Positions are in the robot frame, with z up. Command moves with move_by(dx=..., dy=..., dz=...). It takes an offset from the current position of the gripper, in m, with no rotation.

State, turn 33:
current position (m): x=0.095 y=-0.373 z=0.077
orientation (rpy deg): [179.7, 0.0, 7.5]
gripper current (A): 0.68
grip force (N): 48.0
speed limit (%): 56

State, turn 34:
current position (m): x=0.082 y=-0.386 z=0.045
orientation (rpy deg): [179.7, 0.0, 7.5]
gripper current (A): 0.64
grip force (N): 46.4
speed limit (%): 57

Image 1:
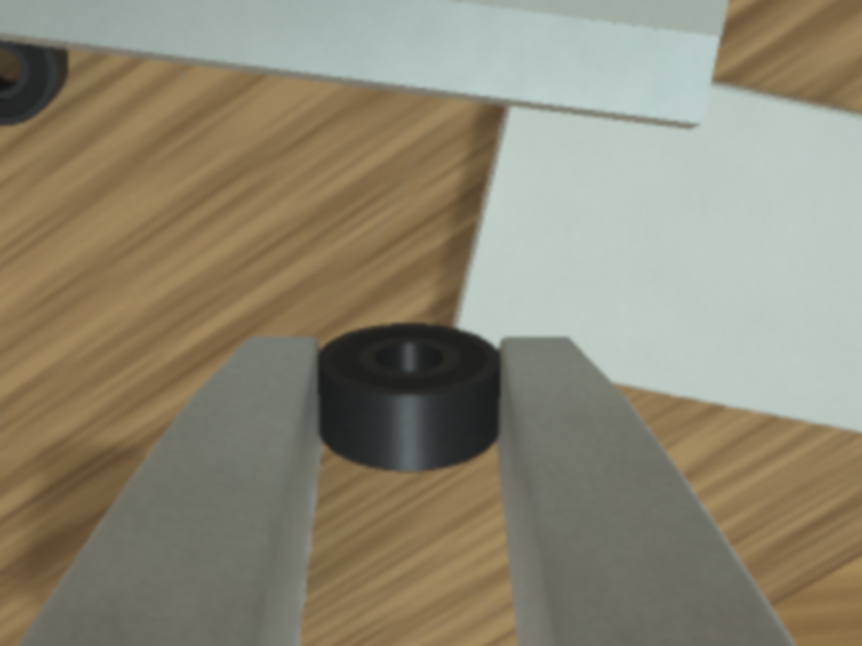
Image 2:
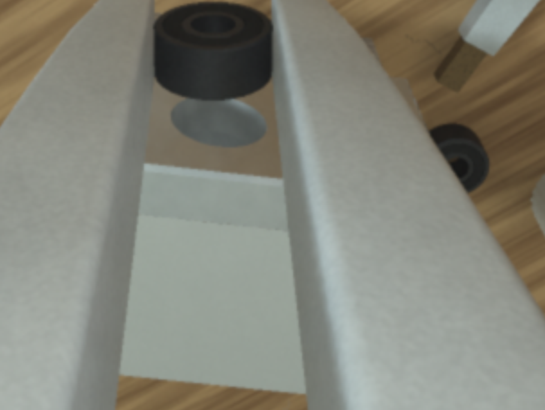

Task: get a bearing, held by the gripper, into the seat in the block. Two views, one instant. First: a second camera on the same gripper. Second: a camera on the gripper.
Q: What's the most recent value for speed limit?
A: 57%

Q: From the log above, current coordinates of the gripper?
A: x=0.082 y=-0.386 z=0.045

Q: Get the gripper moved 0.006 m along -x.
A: move_by(dx=-0.006, dy=0.000, dz=0.000)

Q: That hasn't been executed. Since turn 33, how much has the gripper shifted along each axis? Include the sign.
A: x=-0.013 y=-0.013 z=-0.032
